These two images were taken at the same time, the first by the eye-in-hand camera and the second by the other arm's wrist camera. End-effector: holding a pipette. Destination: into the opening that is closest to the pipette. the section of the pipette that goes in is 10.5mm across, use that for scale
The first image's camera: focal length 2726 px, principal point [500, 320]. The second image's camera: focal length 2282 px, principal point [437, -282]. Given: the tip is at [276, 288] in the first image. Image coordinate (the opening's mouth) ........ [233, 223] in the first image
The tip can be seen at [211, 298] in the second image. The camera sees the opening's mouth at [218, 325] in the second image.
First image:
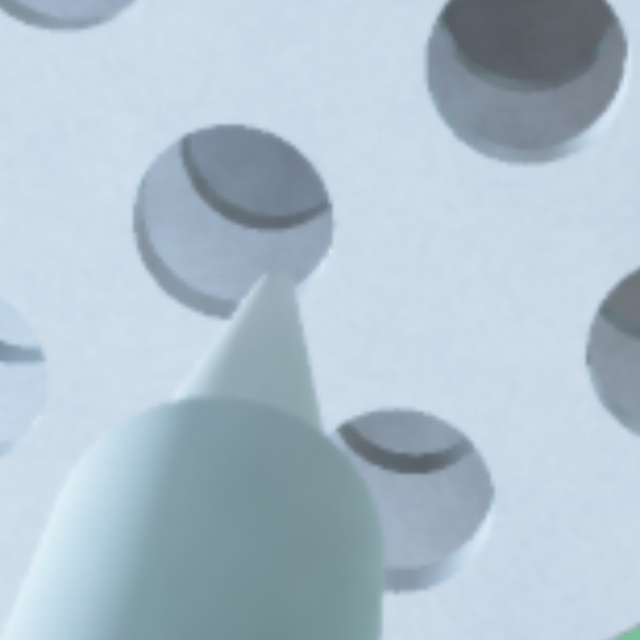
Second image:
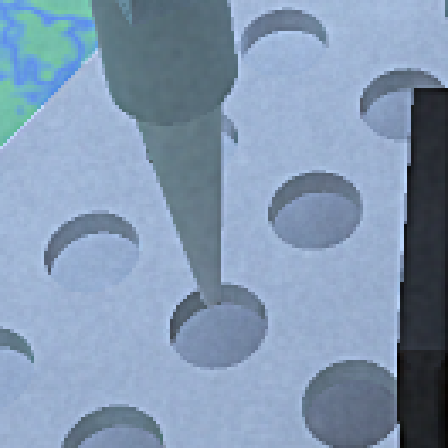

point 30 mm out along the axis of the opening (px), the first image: [169, 364]
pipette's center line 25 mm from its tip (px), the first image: [246, 423]
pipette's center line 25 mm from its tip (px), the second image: [189, 173]
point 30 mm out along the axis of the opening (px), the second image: [190, 174]
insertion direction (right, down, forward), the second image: [0.04, 0.75, 0.66]
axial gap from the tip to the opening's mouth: 11.0 mm
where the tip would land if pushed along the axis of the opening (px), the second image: [221, 351]
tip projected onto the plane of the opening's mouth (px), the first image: [292, 241]

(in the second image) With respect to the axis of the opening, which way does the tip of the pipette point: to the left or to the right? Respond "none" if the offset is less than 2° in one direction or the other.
none

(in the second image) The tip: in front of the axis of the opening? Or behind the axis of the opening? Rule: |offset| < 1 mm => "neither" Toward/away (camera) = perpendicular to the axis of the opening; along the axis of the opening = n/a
in front

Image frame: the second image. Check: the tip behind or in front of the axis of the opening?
in front

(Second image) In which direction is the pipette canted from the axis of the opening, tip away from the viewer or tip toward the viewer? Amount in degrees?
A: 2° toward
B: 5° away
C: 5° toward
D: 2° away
D
